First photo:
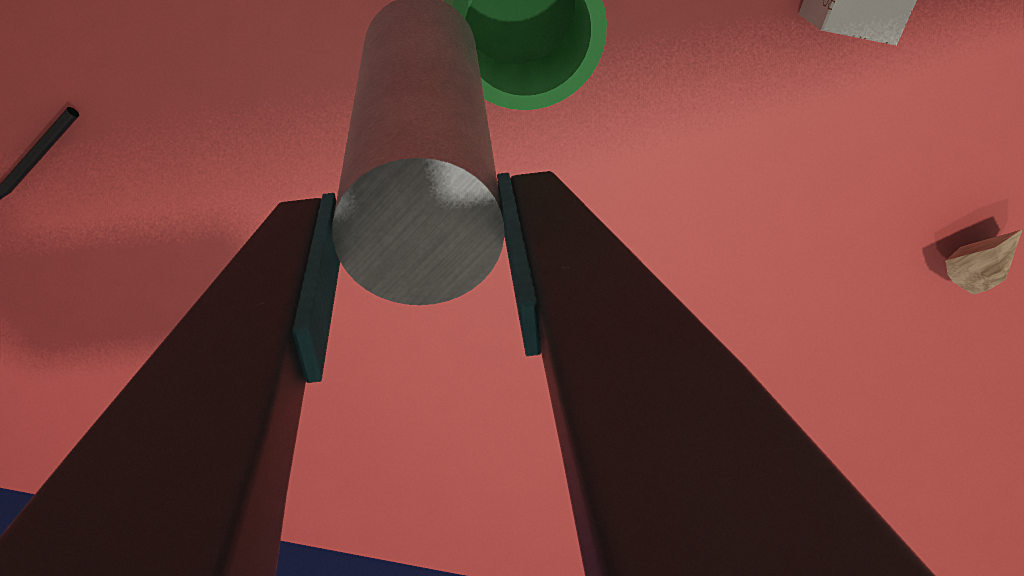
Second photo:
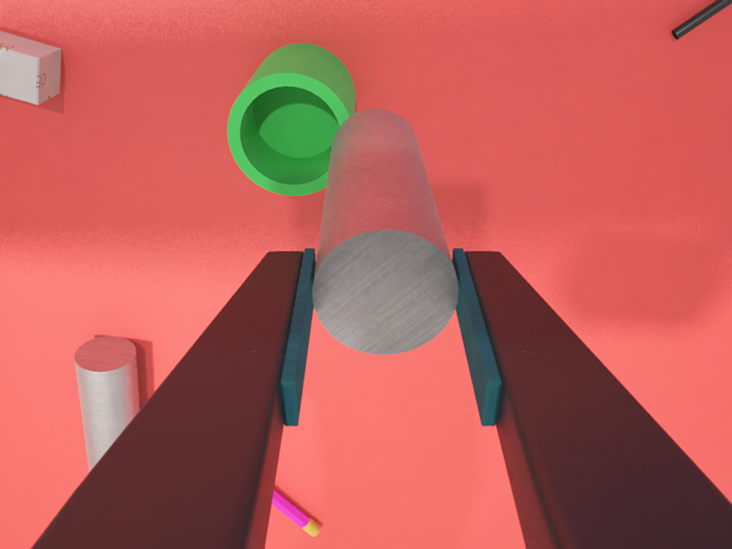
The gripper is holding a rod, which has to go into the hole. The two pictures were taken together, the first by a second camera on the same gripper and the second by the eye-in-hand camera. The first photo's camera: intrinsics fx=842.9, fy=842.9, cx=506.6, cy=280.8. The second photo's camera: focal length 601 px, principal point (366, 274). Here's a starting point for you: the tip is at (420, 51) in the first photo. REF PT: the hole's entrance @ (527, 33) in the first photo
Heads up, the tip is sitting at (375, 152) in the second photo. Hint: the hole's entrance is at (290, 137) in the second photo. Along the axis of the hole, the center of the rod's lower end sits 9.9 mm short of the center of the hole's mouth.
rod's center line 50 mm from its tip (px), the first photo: (419, 139)
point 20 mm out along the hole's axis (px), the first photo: (536, 58)
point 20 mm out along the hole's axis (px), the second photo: (283, 159)
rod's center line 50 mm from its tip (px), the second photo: (379, 217)
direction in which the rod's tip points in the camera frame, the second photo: [-0.01, -0.49, 0.87]
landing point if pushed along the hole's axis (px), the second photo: (374, 142)
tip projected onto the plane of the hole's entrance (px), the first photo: (420, 39)

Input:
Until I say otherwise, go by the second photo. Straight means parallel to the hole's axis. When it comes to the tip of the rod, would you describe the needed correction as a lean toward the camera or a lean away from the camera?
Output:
Toward

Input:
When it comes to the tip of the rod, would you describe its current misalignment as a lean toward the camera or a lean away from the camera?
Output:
Away

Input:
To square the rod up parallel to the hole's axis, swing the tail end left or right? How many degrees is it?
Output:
0 degrees

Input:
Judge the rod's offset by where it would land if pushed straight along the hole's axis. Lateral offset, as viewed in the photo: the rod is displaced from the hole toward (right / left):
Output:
Right

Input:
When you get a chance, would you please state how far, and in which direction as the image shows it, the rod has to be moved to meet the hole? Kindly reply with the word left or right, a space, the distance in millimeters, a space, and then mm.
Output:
left 27 mm

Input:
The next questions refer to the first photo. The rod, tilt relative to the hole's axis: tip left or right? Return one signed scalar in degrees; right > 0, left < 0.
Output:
0
